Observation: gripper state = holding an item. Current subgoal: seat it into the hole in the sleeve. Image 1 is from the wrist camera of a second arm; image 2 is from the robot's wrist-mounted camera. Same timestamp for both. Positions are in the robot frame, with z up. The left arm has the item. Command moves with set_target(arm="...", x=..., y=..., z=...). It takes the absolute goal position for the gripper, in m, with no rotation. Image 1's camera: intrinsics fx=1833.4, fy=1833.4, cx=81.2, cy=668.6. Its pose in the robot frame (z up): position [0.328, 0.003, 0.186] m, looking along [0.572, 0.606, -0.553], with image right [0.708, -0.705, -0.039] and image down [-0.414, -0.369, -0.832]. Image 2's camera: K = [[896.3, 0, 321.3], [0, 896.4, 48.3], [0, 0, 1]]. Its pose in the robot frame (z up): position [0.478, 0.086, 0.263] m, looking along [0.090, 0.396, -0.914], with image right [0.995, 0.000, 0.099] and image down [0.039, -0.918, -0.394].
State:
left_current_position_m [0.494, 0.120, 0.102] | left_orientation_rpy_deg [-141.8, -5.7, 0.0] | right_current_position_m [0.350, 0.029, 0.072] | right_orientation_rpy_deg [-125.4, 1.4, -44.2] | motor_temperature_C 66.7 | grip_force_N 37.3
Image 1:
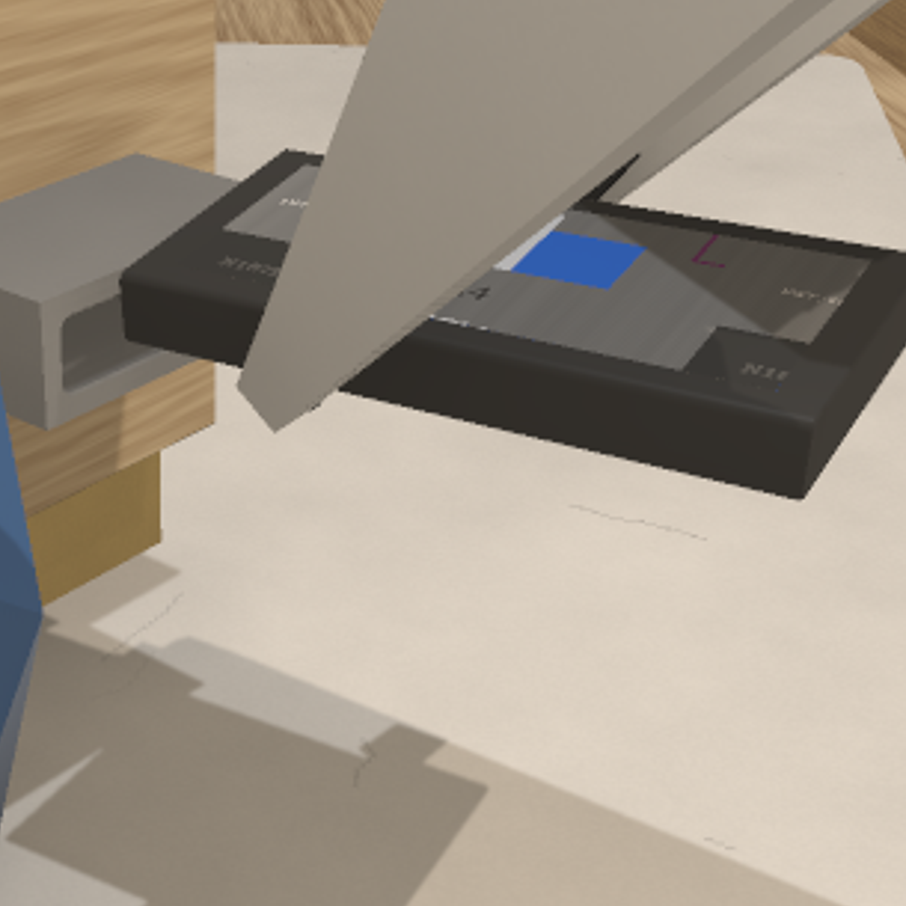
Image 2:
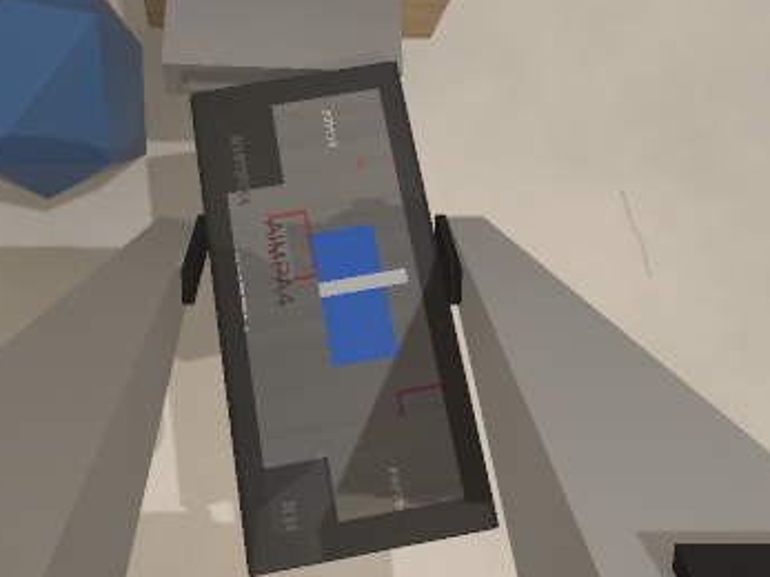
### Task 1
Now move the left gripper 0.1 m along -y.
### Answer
set_target(arm="left", x=0.494, y=0.020, z=0.102)
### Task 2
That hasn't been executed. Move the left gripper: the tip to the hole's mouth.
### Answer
set_target(arm="left", x=0.492, y=0.124, z=0.093)
